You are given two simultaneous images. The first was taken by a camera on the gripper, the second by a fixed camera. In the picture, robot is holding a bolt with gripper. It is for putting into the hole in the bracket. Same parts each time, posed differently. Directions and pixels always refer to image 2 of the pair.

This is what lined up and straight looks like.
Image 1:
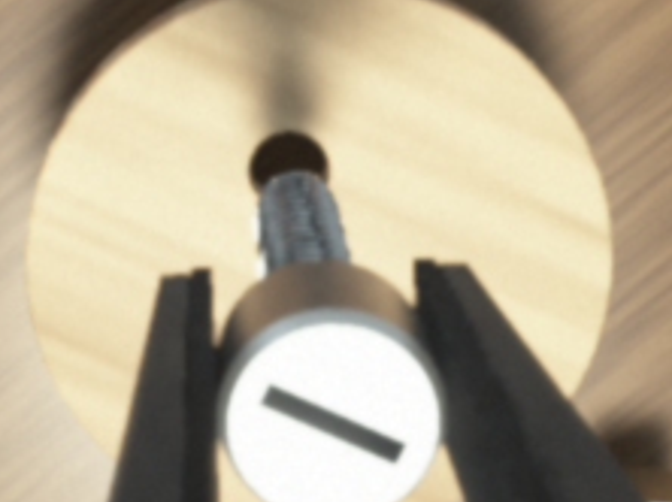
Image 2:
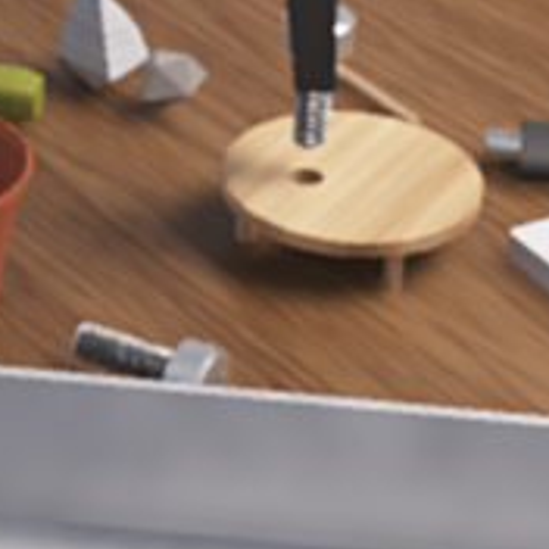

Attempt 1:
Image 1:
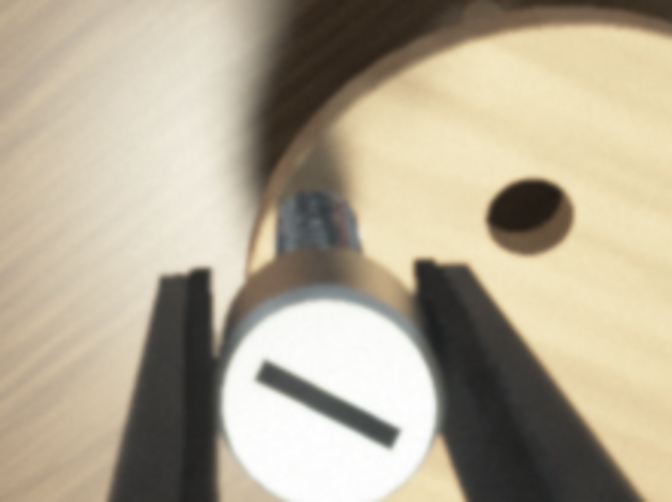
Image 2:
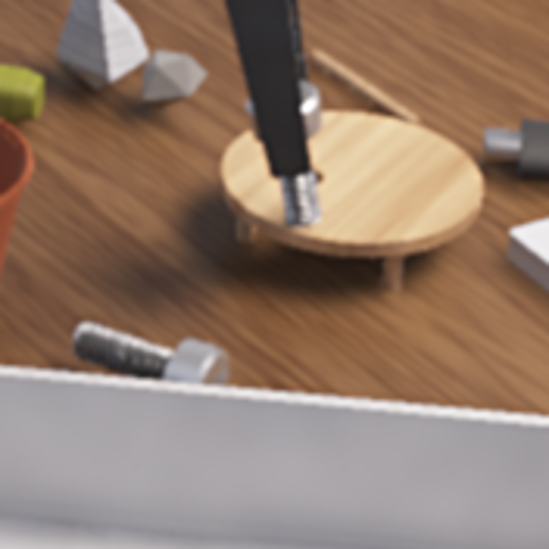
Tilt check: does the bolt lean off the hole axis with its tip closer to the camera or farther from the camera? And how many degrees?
Farther, 4.5°
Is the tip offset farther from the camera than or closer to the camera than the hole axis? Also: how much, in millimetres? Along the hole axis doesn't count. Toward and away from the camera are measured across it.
Closer, 24.5 mm
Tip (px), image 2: (304, 217)
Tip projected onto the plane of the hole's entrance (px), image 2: (303, 221)

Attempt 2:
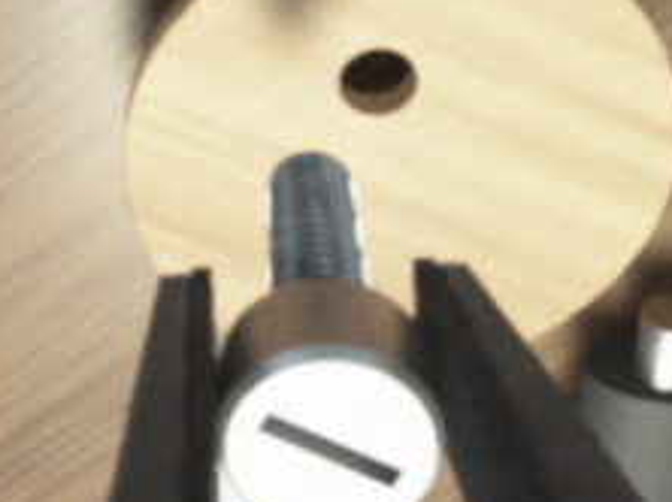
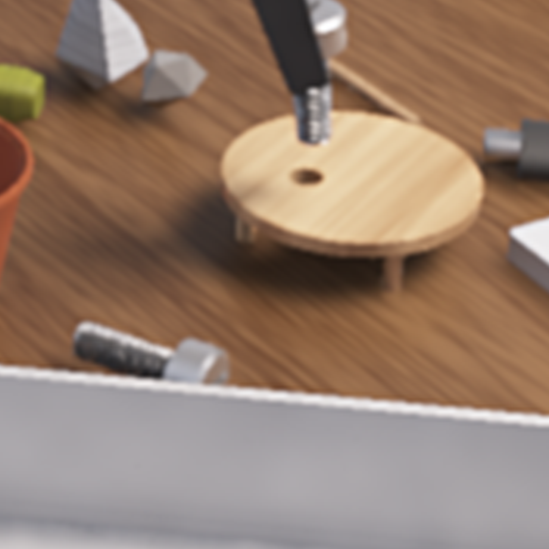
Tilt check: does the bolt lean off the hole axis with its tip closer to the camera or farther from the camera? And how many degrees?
Farther, 3.1°
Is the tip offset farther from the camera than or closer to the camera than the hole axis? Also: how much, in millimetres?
Closer, 10.2 mm
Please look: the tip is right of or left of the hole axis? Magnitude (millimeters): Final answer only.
Right, 1.1 mm
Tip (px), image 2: (313, 137)
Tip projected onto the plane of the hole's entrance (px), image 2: (309, 195)

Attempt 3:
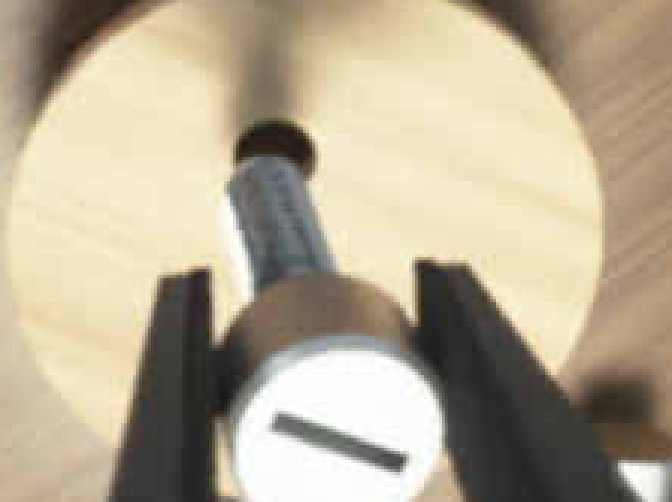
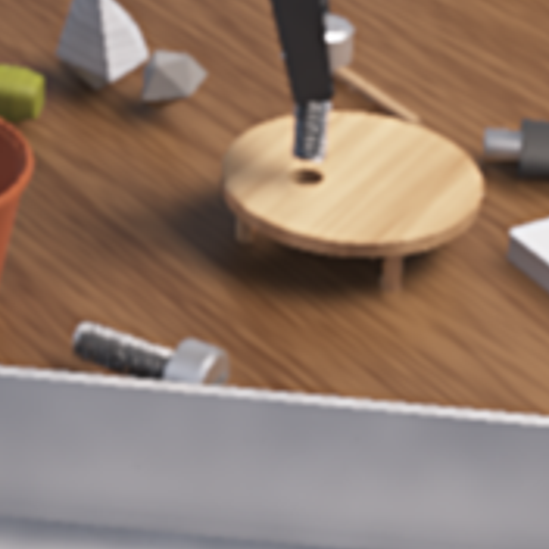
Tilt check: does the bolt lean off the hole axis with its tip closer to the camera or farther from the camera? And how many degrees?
Closer, 6.1°
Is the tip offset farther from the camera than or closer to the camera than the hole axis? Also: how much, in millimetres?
Closer, 1.7 mm
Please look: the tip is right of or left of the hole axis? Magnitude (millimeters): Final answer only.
Right, 0.1 mm
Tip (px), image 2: (308, 156)
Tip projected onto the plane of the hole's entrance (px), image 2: (306, 179)
